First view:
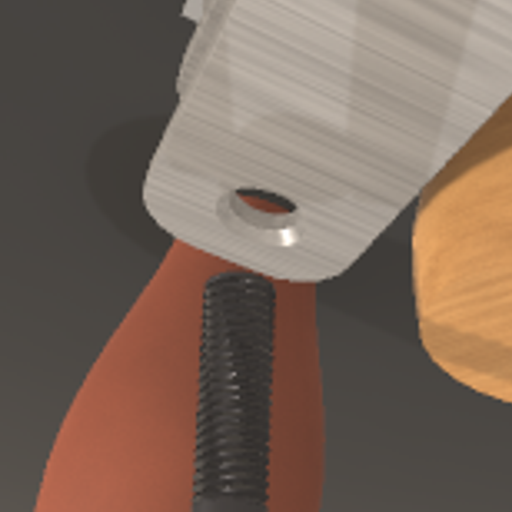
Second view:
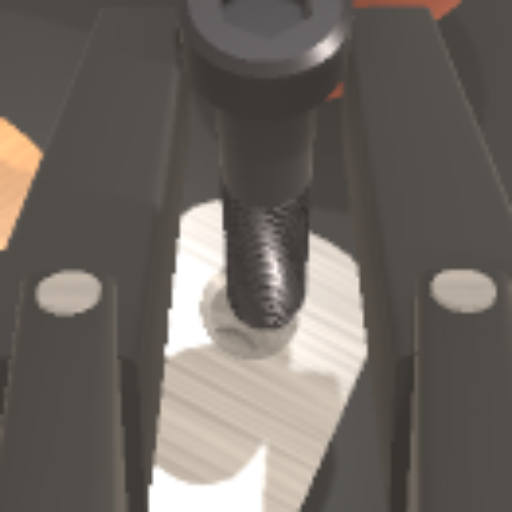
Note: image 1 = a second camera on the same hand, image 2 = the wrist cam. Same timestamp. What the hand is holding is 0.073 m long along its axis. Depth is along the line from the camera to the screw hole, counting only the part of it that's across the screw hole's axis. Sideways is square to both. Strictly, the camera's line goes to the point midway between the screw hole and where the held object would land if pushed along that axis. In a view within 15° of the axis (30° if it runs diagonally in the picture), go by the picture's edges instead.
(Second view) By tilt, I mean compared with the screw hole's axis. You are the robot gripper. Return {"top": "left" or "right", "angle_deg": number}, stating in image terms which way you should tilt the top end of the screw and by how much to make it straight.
{"top": "right", "angle_deg": 11}

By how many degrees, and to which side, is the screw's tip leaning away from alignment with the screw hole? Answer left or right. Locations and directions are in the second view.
11 degrees, right

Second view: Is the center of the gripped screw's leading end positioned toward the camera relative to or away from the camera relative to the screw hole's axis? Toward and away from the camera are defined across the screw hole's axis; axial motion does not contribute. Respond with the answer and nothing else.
toward

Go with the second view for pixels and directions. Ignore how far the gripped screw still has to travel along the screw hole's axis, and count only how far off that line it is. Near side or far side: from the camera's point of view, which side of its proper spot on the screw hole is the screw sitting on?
Near side

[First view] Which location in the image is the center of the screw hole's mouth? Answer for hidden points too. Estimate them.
(262, 218)

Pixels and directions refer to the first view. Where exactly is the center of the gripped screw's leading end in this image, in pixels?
(239, 287)

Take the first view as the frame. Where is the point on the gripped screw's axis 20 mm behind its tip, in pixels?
(234, 400)

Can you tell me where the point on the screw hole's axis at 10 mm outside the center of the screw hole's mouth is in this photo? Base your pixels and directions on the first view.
(249, 266)

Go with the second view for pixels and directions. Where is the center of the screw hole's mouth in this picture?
(250, 309)

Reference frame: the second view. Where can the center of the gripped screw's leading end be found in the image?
(266, 295)

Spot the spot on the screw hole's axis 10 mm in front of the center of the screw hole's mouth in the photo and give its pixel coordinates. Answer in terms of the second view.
(260, 287)

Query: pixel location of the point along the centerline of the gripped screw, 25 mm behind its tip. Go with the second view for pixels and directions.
(266, 215)

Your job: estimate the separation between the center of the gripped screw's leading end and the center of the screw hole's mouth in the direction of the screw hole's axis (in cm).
1.63

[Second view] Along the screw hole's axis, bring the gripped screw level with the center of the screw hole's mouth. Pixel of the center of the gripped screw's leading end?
(249, 330)

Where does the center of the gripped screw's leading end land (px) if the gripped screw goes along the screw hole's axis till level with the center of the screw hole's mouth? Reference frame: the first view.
(260, 206)
